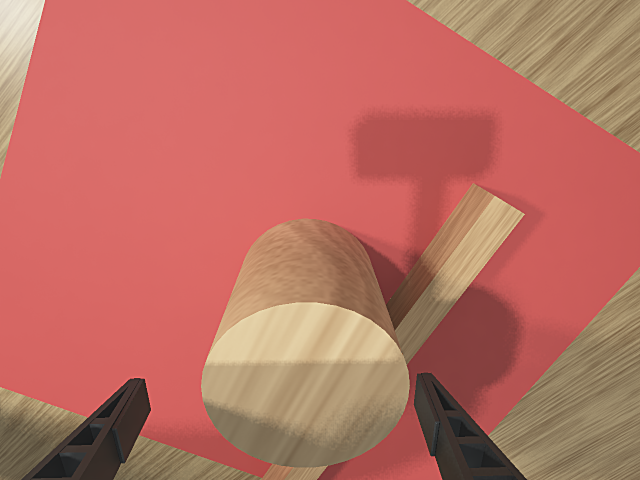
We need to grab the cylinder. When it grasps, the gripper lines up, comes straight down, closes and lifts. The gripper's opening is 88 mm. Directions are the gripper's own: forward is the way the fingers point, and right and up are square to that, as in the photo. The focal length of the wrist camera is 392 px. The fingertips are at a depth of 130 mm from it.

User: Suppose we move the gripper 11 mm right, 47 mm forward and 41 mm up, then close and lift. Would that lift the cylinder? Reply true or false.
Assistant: false

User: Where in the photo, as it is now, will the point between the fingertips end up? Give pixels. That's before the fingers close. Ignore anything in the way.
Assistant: [313, 227]

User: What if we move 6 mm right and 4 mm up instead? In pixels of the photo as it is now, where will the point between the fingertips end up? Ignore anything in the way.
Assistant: [299, 381]

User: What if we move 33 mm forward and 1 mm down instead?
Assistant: [288, 335]
